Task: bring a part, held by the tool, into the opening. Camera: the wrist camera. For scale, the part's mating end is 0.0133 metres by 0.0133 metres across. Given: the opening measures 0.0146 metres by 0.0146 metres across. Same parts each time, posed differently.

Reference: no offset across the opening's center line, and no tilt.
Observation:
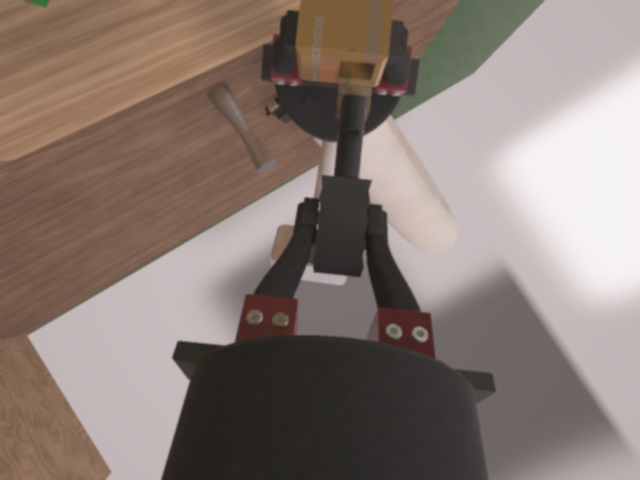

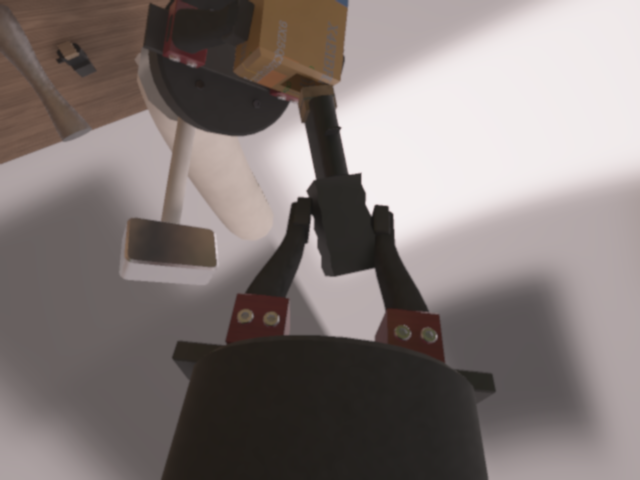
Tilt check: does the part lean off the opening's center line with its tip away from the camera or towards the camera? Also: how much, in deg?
away, 2°

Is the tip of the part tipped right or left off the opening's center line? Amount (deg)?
left, 17°

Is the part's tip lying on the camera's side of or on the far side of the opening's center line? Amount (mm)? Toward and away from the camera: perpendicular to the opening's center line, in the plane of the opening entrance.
far side, 1 mm

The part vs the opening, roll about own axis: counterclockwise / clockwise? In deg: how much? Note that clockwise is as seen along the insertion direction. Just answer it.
counterclockwise, 23°

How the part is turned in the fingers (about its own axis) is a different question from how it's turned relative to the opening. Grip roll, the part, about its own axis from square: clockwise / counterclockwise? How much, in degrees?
clockwise, 11°

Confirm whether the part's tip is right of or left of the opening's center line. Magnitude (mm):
right, 5 mm
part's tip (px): [314, 93]
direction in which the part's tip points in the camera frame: [-0.20, -0.98, 0.04]

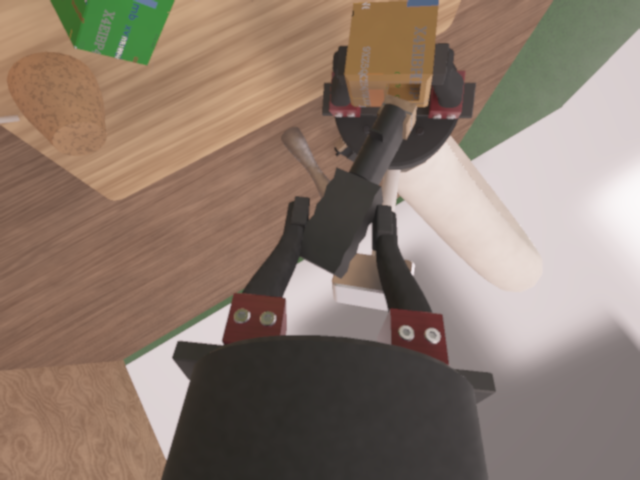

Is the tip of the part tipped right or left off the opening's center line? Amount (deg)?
right, 21°

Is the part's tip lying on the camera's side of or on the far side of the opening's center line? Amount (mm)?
camera's side, 5 mm

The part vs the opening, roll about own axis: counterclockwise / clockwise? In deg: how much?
counterclockwise, 1°

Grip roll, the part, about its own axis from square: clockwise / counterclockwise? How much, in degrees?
counterclockwise, 14°

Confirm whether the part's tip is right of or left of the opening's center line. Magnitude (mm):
0 mm
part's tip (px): [402, 107]
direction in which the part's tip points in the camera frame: [0.47, -0.88, 0.09]

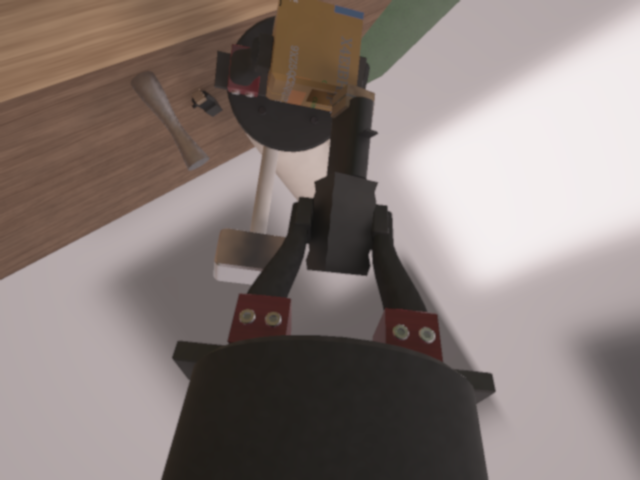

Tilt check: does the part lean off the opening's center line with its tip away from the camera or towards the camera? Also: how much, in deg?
away, 3°

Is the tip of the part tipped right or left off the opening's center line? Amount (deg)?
0°

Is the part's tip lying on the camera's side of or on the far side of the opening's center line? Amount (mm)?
camera's side, 9 mm

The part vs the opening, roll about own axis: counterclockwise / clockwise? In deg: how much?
clockwise, 11°

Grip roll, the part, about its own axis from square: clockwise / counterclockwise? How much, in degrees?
clockwise, 25°

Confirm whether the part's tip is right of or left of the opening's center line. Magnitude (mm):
right, 13 mm
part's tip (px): [353, 94]
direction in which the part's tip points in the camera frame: [0.10, -0.99, 0.09]

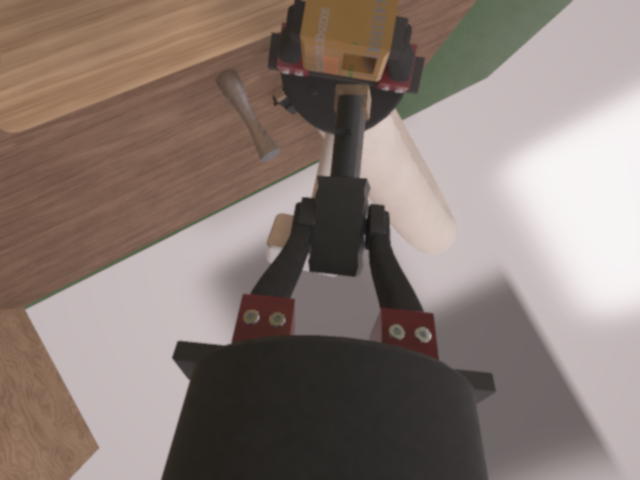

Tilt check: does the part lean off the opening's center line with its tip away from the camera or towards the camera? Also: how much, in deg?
away, 1°

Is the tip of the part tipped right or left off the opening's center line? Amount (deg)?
left, 4°

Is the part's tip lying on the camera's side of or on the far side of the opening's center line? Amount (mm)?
camera's side, 3 mm

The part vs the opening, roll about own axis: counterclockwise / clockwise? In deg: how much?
counterclockwise, 12°

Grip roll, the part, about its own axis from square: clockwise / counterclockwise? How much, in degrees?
counterclockwise, 12°

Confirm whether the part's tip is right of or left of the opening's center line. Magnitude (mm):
0 mm
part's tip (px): [354, 91]
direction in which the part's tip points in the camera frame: [0.10, -0.99, 0.03]

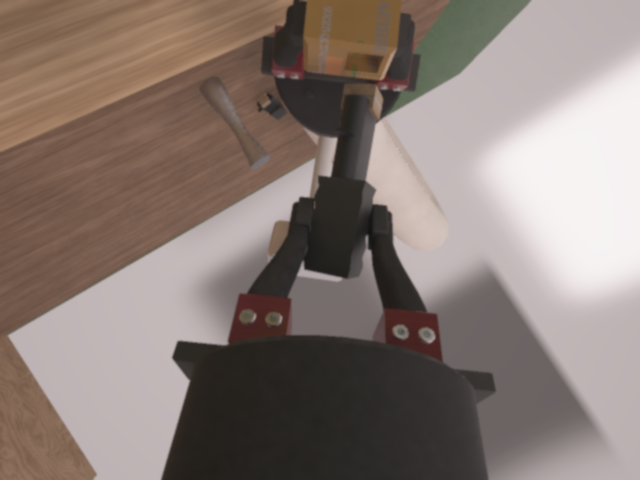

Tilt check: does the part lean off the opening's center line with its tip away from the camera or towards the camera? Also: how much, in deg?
towards, 3°

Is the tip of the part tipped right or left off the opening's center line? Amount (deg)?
right, 4°

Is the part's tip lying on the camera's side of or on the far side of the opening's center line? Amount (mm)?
camera's side, 1 mm

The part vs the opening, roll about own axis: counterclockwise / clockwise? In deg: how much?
counterclockwise, 22°

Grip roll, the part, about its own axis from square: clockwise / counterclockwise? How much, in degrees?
counterclockwise, 20°

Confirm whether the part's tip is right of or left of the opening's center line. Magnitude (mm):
right, 2 mm
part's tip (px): [364, 90]
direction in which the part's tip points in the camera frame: [0.17, -0.99, -0.02]

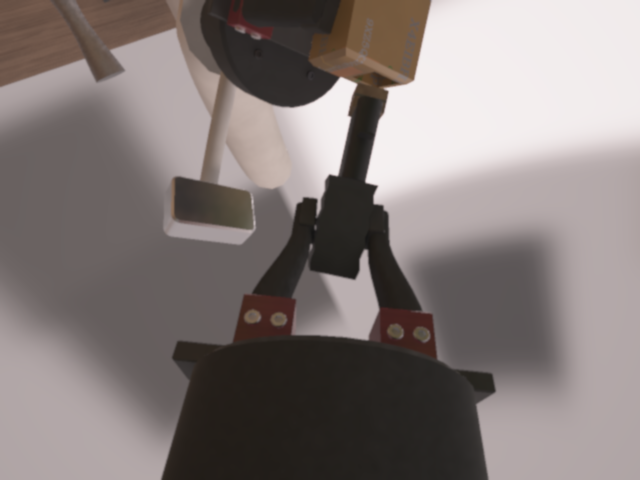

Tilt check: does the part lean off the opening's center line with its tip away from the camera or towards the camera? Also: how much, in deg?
away, 7°

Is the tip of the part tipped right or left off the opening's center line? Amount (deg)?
right, 1°

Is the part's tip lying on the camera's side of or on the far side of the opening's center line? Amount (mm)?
camera's side, 3 mm

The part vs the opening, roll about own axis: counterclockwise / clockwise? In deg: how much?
counterclockwise, 31°

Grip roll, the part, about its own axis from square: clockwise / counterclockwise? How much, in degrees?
clockwise, 5°

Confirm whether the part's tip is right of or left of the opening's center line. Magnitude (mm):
left, 1 mm
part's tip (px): [370, 92]
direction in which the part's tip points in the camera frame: [0.21, -0.98, -0.01]

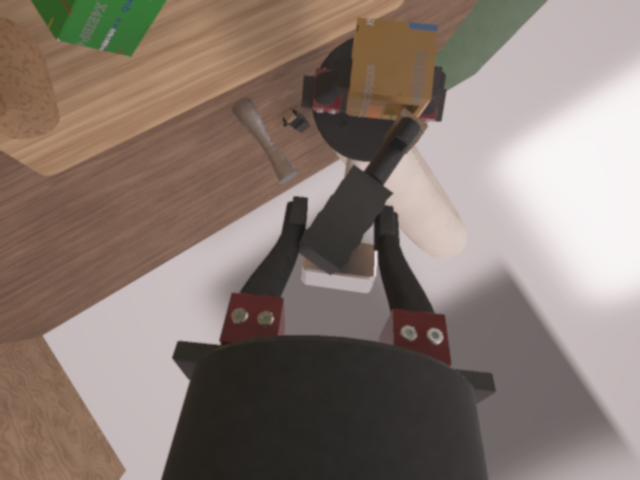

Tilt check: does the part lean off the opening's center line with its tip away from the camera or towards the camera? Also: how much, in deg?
away, 22°

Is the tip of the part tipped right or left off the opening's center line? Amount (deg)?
right, 25°

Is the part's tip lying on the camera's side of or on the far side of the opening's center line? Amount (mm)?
camera's side, 8 mm

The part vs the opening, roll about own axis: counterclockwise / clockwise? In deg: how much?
clockwise, 6°

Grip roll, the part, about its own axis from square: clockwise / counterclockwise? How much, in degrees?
clockwise, 10°

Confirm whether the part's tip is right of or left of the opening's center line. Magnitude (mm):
right, 5 mm
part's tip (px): [410, 124]
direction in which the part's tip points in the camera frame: [0.56, -0.79, 0.27]
